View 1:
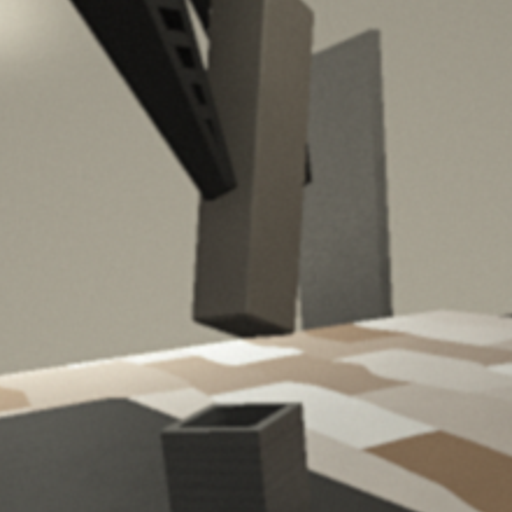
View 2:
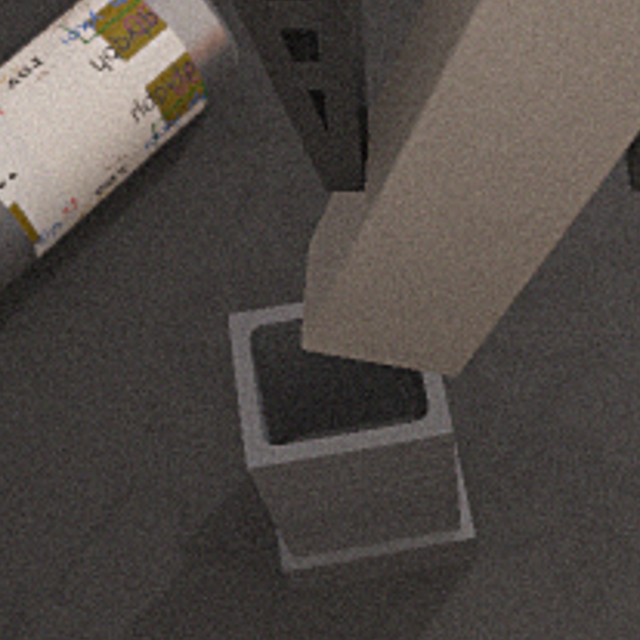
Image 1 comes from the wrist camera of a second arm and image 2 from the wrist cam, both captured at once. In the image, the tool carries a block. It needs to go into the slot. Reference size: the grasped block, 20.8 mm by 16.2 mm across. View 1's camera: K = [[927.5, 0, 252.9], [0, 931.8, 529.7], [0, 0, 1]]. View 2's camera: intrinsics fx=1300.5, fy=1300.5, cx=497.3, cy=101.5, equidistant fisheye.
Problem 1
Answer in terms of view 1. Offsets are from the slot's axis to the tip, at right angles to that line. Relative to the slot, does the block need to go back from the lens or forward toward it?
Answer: Forward toward the lens, 6 mm.
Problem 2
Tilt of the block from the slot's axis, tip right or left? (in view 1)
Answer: left
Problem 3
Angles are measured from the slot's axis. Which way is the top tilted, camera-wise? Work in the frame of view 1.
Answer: Away from the camera.
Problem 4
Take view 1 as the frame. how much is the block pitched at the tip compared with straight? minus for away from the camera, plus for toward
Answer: +19°
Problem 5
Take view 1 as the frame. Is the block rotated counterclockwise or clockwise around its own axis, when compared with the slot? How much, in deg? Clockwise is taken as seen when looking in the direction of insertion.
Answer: clockwise, 12 degrees
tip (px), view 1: (244, 329)
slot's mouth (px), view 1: (233, 415)
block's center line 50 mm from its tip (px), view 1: (256, 116)
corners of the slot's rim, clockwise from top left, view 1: (175, 428), (217, 405), (289, 404), (252, 427)
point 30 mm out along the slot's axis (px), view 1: (220, 284)
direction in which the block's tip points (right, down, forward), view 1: [-0.06, 1.00, 0.00]
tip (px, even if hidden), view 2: (381, 311)
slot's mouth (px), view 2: (336, 372)
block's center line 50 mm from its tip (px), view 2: (525, 70)
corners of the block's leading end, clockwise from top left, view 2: (313, 250), (452, 277), (451, 372), (305, 347)
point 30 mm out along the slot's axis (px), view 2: (310, 270)
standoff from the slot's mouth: 19 mm
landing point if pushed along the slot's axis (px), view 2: (391, 371)
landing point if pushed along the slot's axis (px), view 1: (251, 408)
